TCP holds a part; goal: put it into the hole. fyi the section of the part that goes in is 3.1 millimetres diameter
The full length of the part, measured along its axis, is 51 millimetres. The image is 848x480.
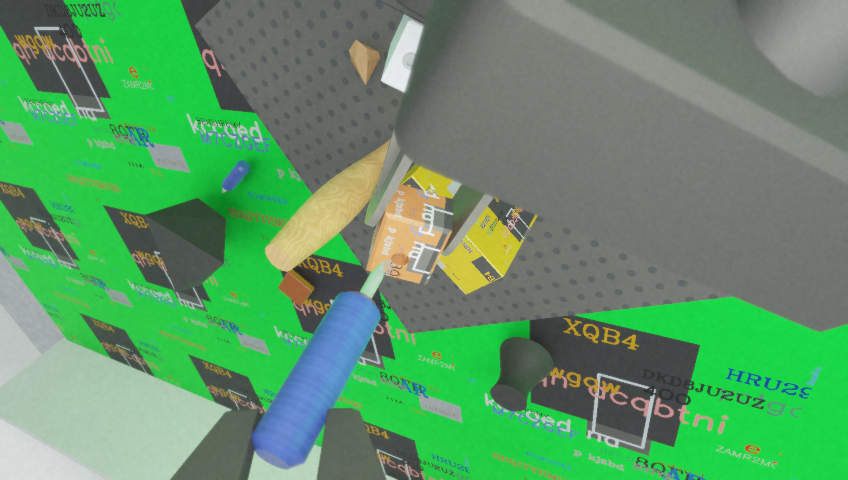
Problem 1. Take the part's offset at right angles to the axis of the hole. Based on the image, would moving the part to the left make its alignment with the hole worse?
Yes
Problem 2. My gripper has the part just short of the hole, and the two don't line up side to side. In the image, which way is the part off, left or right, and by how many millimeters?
Left, 4 mm
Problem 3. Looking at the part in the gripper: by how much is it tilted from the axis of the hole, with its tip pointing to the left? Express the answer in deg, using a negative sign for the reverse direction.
-16
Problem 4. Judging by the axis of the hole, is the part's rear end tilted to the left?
yes
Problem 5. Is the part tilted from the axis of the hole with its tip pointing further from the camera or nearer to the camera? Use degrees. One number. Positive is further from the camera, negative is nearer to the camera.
-5
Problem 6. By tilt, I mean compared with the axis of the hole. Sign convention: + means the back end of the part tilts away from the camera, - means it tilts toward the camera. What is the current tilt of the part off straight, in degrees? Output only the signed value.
+5
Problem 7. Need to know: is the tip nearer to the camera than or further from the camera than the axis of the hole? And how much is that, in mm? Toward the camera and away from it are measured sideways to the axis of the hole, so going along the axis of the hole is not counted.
nearer, 30 mm
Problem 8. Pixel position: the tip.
(384, 261)
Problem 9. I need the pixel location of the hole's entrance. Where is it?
(399, 260)
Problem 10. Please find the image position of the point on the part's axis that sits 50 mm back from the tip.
(275, 453)
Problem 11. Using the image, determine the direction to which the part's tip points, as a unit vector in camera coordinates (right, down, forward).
[0.35, -0.68, 0.64]
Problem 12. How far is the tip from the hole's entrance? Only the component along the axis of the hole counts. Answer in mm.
29 mm
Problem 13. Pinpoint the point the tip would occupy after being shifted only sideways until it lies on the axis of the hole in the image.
(389, 334)
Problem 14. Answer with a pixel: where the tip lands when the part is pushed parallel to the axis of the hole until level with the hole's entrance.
(397, 186)
